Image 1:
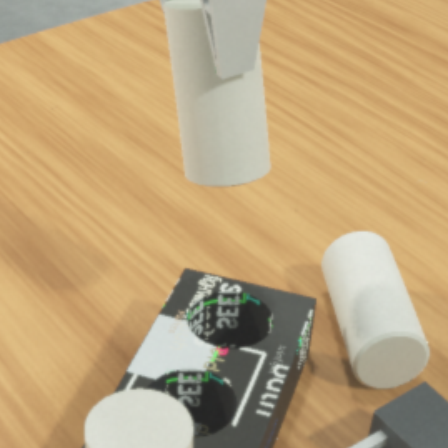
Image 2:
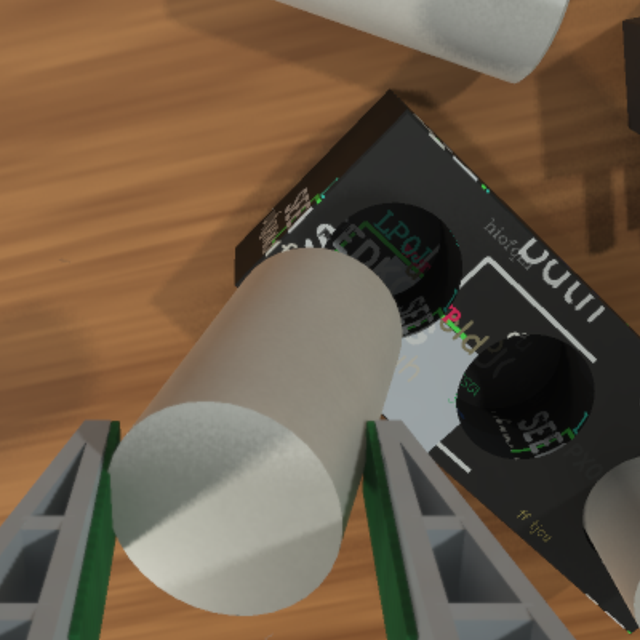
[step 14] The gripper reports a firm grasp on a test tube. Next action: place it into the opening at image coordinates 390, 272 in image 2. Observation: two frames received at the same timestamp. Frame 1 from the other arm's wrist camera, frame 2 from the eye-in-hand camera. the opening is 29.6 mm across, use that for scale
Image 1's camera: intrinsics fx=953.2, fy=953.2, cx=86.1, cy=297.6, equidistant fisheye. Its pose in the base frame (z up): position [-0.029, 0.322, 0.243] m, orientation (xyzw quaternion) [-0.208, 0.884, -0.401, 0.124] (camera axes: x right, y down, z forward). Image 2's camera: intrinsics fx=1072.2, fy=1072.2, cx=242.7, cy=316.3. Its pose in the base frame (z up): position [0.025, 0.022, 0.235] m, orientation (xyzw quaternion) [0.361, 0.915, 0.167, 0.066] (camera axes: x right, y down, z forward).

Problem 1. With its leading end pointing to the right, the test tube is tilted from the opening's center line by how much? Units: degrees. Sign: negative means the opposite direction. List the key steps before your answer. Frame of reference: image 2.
Leading end at (316, 328)
50 mm back along its center line: (237, 481)
If it were straight, that would be at (343, 481)
The difference has a component of 101.9 px to the left
At about 8.33 px/mm, that's 101.9 / 8.33 = 12.2 mm
Its tail end leans asin(12.2 / 50) = 14° that way, so its leading end points to the right
Final answer: 14

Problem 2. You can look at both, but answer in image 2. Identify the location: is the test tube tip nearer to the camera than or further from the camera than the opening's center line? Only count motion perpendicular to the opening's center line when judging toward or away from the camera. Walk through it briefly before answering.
Image 2: leading end at (316, 328), opening at (390, 272)
Image 1: leading end at (227, 173), opening at (230, 318)
Let g be the gap along the axis, d the offset away from image 2's camera, and s the offset to the right in image 2
s ≈ -15.6 mm
In image 2 it looks 3.8 mm out along the axis: 0.34 g + 0.94 d + 0.1 s = 3.8
In image 1 it looks 47.2 mm out along the axis: 0.75 g - 0.47 d - 0.47 s = 47.2
Solving: g = 46.2 mm, d = -11.0 mm
Final answer: Nearer

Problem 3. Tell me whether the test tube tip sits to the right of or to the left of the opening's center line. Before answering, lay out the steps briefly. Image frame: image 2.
Leading end at (316, 328), opening at (390, 272)
Gap along the axis ≈ 46.4 mm
Pushed straight in, it lands at (301, 245)
Its miss has a component of 77.1 px to the left
Scale that way ≈ 4.94 px/mm
Offset = 77.1 / 4.94 = 15.6 mm
Final answer: Left
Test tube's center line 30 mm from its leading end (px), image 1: (218, 84)
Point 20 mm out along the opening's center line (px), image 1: (232, 273)
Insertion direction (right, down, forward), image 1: [0.05, 0.76, 0.65]
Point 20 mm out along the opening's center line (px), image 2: (404, 306)
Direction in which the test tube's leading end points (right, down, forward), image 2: [0.25, -0.36, 0.90]
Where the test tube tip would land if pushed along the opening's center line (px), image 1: (222, 282)

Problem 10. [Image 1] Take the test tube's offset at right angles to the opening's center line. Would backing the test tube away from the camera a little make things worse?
Yes

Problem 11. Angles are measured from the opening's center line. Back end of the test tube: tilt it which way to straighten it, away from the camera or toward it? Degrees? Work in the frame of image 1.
Toward the camera, 12°

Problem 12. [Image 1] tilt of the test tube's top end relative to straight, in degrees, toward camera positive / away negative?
-12°
